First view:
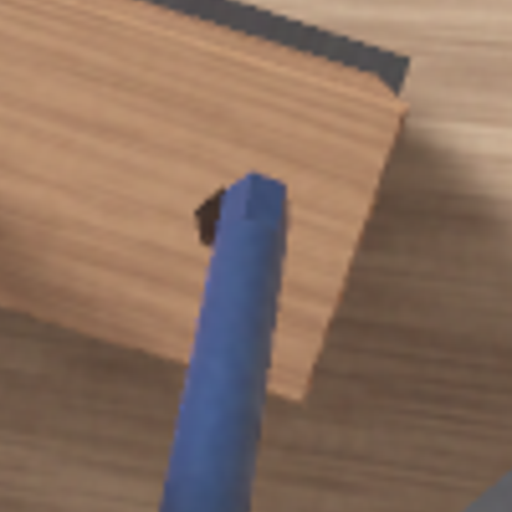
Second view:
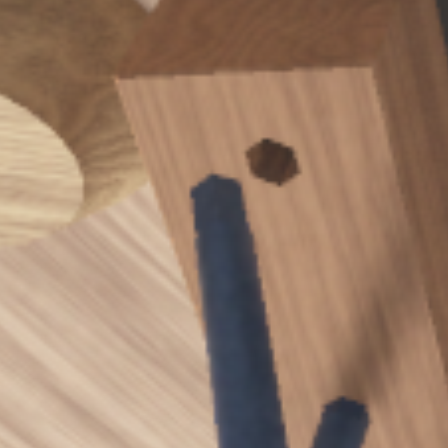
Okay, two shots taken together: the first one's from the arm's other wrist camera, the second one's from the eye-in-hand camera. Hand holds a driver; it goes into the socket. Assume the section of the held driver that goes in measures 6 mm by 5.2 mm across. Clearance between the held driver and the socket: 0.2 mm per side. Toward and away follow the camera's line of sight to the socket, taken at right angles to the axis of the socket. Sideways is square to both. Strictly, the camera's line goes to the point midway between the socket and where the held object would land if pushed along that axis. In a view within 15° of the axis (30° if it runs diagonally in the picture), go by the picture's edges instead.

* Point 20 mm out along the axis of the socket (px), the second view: (227, 264)
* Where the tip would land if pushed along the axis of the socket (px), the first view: (254, 186)

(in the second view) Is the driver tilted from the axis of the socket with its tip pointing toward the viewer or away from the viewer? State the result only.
Away
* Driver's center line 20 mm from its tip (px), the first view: (239, 310)

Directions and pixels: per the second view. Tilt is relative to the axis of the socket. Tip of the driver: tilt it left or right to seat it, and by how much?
Right by 16°

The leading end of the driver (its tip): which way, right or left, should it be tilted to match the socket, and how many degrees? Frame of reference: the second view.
Right, 16°
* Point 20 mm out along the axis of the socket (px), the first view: (235, 259)
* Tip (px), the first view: (258, 200)
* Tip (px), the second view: (217, 194)
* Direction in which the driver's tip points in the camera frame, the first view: [0.22, -0.44, 0.87]
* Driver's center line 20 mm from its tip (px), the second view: (232, 296)
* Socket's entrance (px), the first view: (228, 221)
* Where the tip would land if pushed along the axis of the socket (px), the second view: (237, 155)
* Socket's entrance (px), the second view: (272, 162)
